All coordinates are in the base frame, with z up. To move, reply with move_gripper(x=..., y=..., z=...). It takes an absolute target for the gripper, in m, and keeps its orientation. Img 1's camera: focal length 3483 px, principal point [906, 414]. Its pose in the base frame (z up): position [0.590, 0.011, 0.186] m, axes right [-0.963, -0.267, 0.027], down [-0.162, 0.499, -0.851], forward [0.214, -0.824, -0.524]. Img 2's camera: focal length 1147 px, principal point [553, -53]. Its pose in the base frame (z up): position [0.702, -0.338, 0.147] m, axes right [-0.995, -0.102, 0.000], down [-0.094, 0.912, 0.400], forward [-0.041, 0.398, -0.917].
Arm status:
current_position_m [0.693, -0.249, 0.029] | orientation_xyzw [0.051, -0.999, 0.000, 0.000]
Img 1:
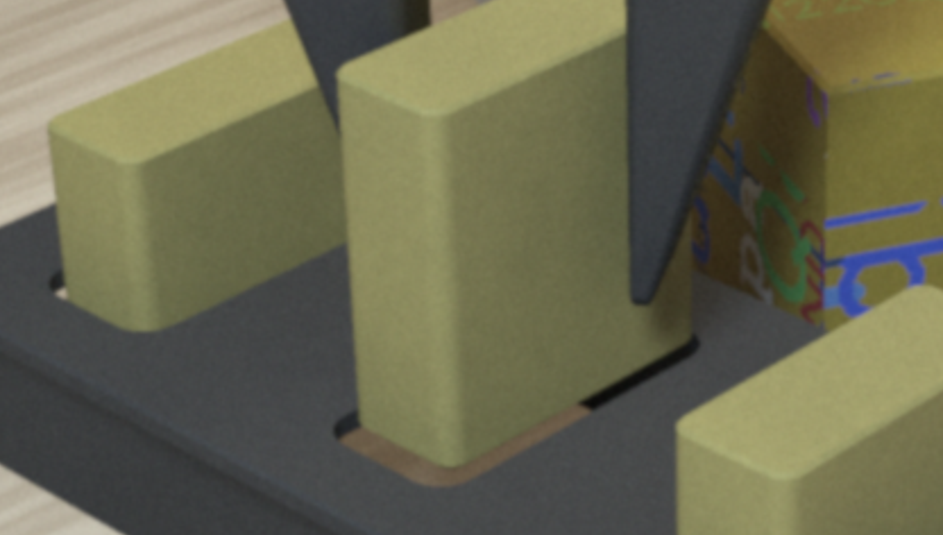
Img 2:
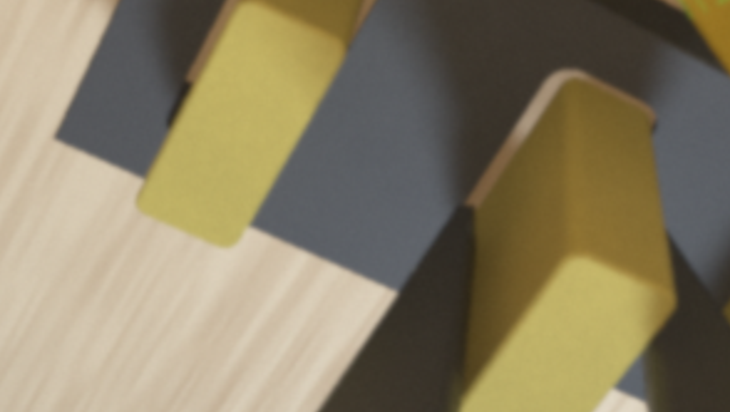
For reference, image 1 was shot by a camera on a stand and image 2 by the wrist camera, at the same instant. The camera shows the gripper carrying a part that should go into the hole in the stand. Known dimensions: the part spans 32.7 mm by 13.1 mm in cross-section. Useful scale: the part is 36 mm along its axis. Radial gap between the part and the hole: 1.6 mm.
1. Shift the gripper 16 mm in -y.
move_gripper(x=0.693, y=-0.265, z=0.029)

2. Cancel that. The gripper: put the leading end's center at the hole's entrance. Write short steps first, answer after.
Now at [0.693, -0.249, 0.029]
Move by [0.000, 0.001, 0.000]
x: 0.693 + 0.000 = 0.693
y: -0.249 + 0.001 = -0.248
z: 0.029 + 0.000 = 0.029
So: move_gripper(x=0.693, y=-0.248, z=0.029)

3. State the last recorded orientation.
[0.051, -0.999, 0.000, 0.000]
